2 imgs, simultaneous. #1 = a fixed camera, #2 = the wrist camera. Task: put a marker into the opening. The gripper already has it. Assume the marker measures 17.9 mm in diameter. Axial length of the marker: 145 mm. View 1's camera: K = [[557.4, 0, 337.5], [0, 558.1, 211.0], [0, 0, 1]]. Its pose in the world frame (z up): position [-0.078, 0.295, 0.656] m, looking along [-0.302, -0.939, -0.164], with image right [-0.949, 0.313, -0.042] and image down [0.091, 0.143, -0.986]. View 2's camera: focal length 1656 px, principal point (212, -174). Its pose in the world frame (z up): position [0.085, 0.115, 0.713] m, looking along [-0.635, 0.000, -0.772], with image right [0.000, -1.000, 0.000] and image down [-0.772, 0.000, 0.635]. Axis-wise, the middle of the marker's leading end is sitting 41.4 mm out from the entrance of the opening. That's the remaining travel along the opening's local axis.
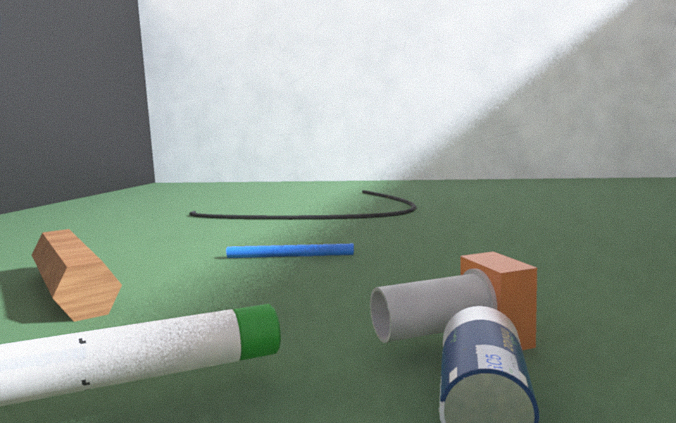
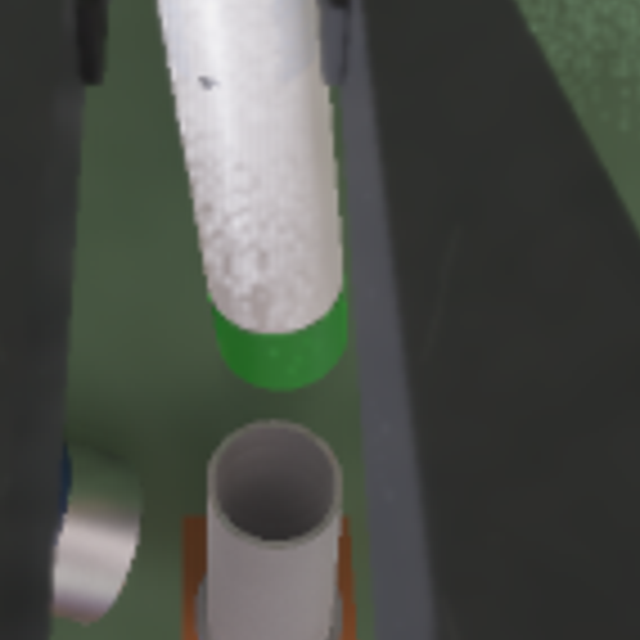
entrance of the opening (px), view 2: (274, 482)
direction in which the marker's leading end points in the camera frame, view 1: [0.91, -0.08, 0.40]
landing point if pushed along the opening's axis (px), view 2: (275, 490)
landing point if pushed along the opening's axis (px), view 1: (380, 311)
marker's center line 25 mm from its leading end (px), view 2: (269, 225)
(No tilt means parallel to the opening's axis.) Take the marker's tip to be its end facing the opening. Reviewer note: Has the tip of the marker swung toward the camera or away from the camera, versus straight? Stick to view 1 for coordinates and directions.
The tip has swung 6° away from the camera.
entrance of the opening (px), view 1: (380, 314)
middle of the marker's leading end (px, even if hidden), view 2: (282, 334)
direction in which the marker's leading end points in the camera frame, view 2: [0.10, 0.75, 0.65]
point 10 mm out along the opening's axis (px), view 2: (276, 447)
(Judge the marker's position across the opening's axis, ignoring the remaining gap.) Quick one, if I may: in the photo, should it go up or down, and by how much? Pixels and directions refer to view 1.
Down, 1.2 mm
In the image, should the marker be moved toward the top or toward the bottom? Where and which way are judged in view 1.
Bottom
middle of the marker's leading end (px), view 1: (273, 328)
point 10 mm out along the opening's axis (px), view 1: (355, 318)
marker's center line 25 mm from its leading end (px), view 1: (204, 340)
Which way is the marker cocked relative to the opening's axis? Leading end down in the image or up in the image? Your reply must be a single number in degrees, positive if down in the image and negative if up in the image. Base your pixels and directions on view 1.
-1
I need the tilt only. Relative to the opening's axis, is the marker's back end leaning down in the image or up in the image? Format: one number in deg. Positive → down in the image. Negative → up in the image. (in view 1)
1
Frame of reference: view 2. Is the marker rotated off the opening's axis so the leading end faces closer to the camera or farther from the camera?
farther
